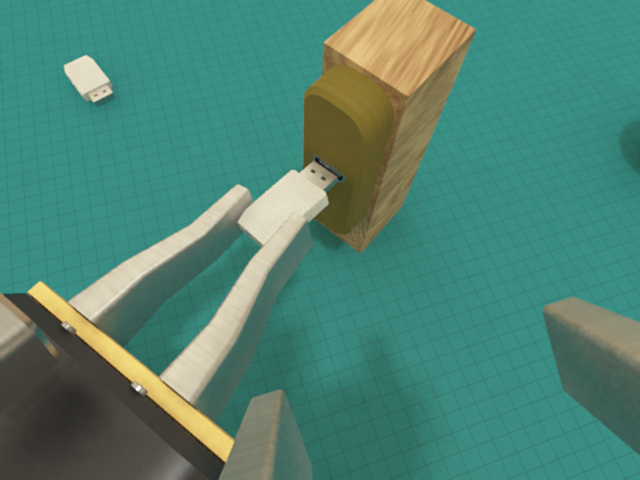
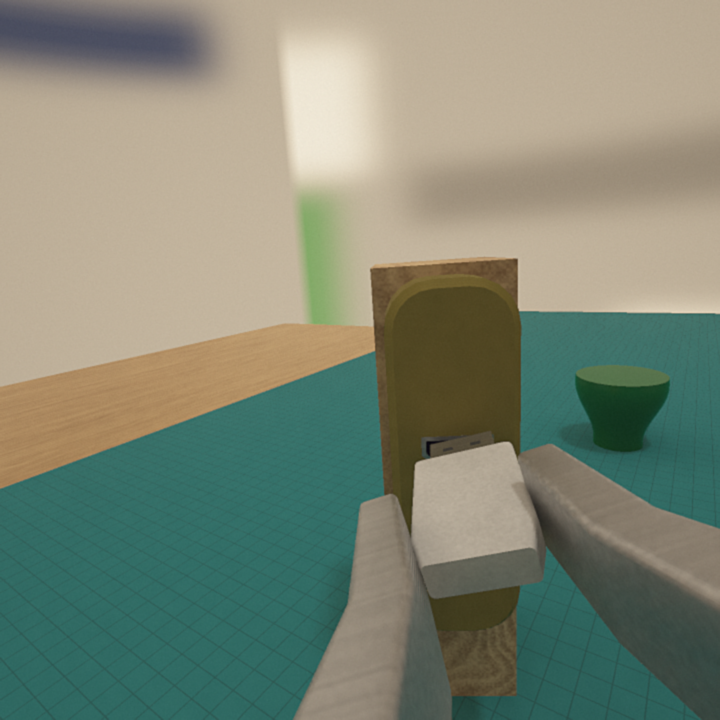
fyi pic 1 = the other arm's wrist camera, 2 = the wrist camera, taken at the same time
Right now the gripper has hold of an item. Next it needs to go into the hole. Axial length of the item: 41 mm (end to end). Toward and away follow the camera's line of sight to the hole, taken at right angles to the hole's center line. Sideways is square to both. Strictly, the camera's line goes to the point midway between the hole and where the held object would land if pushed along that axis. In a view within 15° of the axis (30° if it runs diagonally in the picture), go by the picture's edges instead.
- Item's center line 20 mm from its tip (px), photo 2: (469, 495)
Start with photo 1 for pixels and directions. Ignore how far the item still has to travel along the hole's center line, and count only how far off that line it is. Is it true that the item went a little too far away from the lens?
No
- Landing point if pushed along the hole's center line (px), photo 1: (330, 168)
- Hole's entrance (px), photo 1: (328, 169)
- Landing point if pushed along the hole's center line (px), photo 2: (461, 441)
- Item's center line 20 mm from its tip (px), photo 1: (291, 203)
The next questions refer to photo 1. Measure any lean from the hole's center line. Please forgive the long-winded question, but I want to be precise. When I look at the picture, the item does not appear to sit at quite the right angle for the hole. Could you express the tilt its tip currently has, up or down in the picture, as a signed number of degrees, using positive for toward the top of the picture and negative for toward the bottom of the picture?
-3°
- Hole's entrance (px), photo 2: (457, 450)
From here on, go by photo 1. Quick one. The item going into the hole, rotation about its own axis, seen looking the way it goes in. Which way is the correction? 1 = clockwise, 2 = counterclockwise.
1
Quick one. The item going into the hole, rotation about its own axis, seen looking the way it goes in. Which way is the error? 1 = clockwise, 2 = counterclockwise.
2
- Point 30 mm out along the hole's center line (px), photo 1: (279, 217)
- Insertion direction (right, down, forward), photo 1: [0.65, -0.68, 0.35]
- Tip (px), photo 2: (462, 445)
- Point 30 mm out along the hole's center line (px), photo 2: (481, 520)
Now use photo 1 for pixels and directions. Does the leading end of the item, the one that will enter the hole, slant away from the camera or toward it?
toward
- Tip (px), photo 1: (326, 171)
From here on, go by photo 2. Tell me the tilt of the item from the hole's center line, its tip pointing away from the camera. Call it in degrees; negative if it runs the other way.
-3
